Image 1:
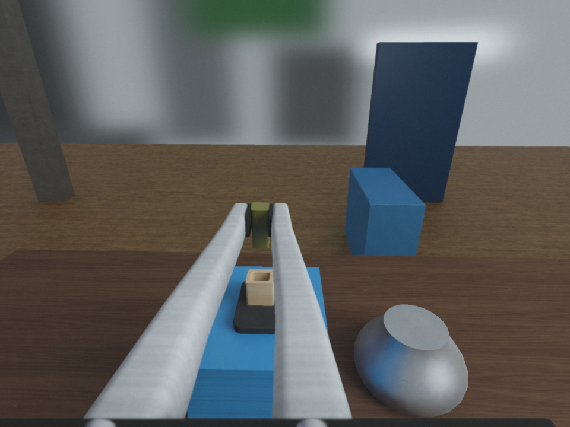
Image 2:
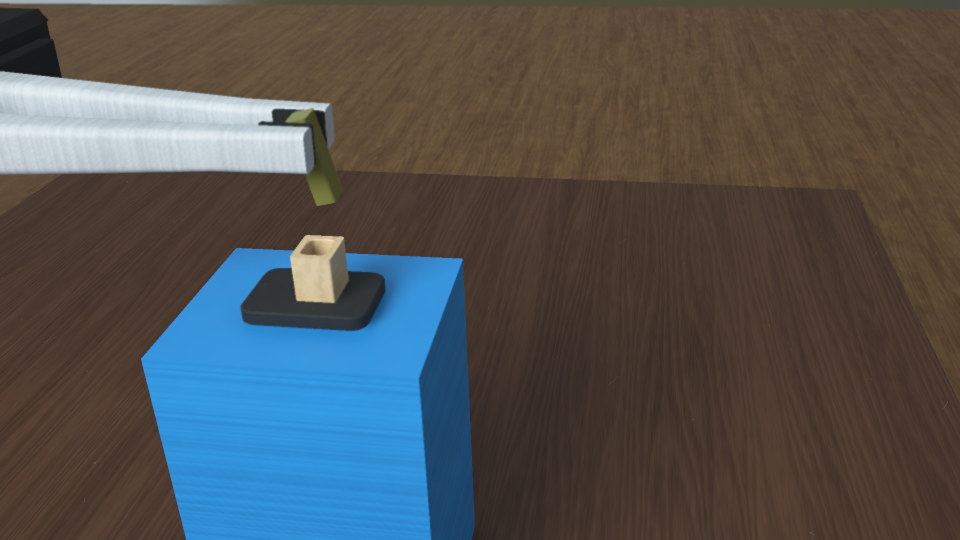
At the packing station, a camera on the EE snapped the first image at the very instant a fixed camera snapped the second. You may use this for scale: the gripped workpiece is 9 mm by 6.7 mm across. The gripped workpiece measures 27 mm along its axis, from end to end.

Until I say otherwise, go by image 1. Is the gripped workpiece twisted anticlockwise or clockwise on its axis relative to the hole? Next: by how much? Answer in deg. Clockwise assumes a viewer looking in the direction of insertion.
1° anticlockwise

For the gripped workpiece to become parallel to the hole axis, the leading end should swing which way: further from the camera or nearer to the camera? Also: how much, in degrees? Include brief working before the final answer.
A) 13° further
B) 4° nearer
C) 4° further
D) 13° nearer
Leading end at (260, 244)
20 mm back along its center line: (260, 216)
If it were straight, that would be at (259, 212)
The difference has a component of 3.6 px nearer to the camera
At about 0.8 px/mm, that's 3.6 / 0.8 = 4.5 mm
Its back end leans asin(4.5 / 20) = 13° that way, so its leading end points further from the camera
Final answer: D

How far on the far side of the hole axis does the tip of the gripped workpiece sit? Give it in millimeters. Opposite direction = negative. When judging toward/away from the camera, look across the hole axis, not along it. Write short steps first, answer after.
Image 1: leading end at (260, 244), hole at (260, 276)
Image 2: leading end at (330, 197), hole at (317, 246)
Let g be the gap along the axis, d the offset away from image 1's camera, and s the offset to the right in image 1
s ≈ 1.0 mm
In image 1 it looks 17.2 mm out along the axis: 0.81 g + 0.59 d = 17.2
In image 2 it looks 5.5 mm across the axis (right is positive): 0.97 d - 0.26 s = 5.5
Solving: g = 16.9 mm, d = 5.9 mm
Final answer: 5.9
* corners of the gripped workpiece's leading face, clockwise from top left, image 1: (253, 240), (269, 240), (268, 248), (252, 248)
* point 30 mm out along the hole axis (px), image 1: (258, 228)
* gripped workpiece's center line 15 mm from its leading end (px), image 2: (313, 152)
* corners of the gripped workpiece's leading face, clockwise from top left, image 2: (324, 193), (344, 189), (336, 202), (315, 206)
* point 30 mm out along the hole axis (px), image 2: (305, 156)
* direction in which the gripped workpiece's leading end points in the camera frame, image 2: [0.26, 0.85, 0.46]
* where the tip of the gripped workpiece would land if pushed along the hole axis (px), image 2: (336, 248)
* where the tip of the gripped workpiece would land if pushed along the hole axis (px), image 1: (261, 269)
